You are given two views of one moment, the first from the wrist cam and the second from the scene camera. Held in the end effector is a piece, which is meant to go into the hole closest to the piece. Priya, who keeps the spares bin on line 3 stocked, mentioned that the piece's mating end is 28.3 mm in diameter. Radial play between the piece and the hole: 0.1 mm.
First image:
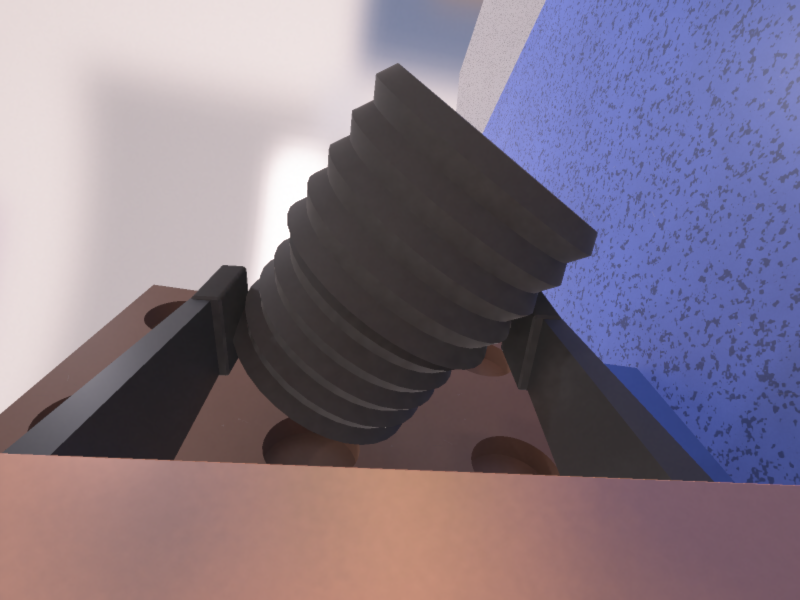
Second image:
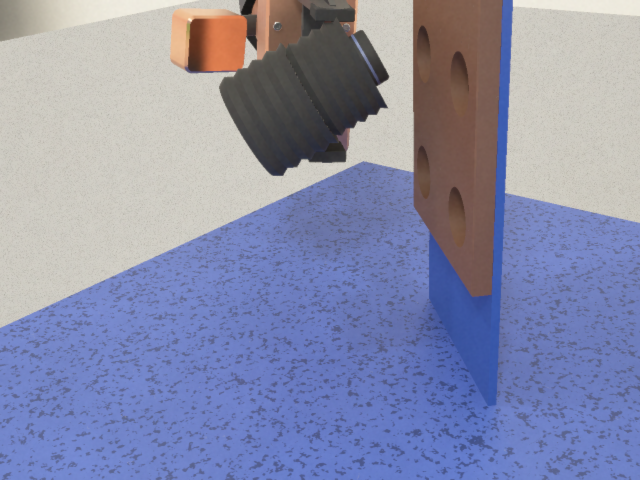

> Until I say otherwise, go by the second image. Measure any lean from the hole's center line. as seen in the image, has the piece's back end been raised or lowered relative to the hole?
it's been lowered.
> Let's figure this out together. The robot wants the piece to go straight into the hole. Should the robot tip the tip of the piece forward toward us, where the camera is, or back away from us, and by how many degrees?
Back away from us, 9 degrees.
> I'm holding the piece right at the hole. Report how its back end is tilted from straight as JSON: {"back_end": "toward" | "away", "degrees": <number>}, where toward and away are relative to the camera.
{"back_end": "away", "degrees": 9}
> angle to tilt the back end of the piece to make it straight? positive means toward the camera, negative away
+9°
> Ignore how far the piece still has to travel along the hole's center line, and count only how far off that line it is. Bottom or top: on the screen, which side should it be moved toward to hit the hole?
bottom
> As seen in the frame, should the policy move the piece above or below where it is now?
Below
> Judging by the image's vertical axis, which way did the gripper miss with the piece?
Up
